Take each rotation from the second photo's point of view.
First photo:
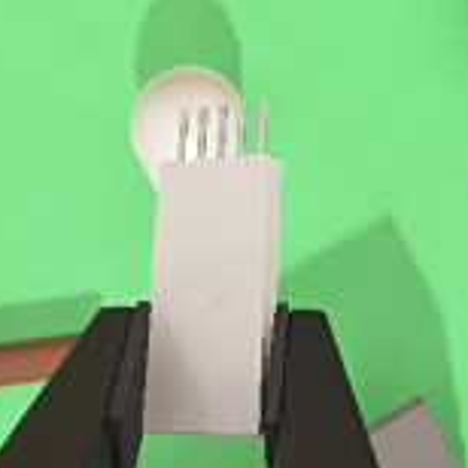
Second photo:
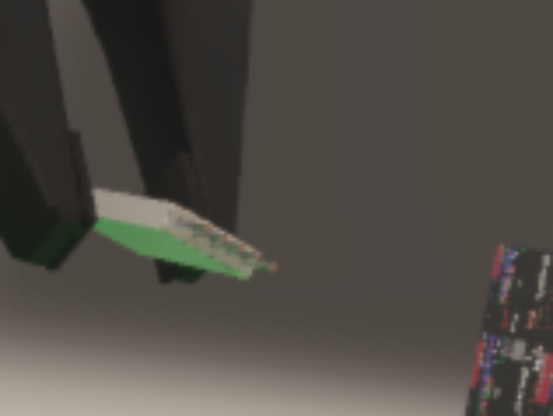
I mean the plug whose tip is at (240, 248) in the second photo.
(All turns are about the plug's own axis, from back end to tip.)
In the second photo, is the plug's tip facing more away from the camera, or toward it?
Toward
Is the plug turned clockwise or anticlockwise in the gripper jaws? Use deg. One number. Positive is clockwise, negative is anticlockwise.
19.6
